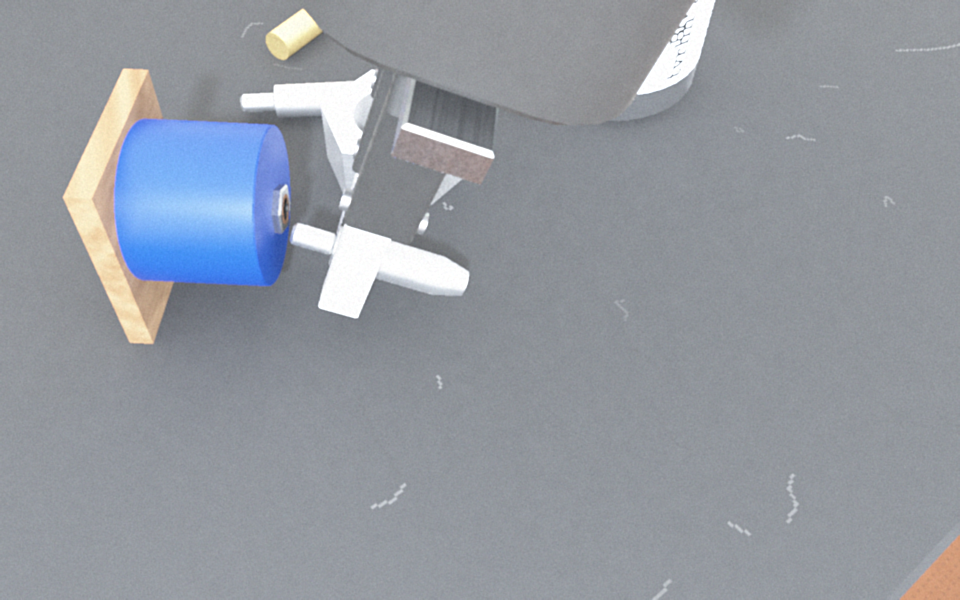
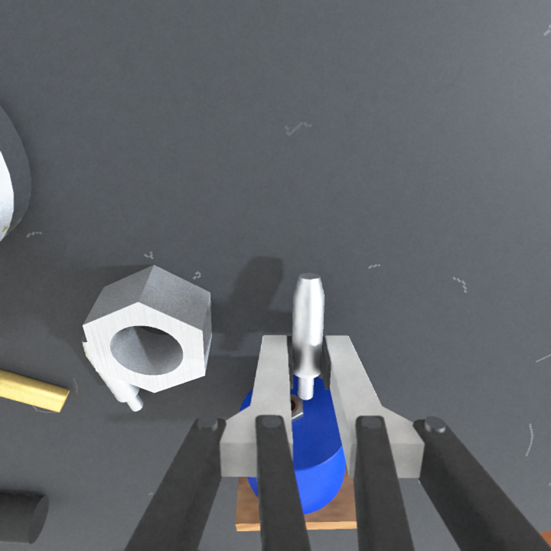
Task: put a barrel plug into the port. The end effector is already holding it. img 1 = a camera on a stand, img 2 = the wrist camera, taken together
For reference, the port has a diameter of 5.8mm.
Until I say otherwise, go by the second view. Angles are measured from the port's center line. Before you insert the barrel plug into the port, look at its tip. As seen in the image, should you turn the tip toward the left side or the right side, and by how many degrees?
The right side, 2 degrees
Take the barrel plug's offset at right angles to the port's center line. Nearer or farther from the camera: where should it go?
nearer
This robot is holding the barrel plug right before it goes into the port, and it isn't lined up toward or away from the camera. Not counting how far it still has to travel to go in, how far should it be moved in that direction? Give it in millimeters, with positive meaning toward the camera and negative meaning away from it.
+1.8 mm
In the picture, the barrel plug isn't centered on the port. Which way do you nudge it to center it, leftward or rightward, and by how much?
Leftward, 6.5 mm
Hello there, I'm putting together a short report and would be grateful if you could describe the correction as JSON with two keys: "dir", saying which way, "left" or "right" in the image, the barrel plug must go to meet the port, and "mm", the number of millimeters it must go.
{"dir": "left", "mm": 6.5}
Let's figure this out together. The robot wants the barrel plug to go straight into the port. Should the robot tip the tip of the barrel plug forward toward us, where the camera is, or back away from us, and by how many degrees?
Back away from us, 18 degrees.
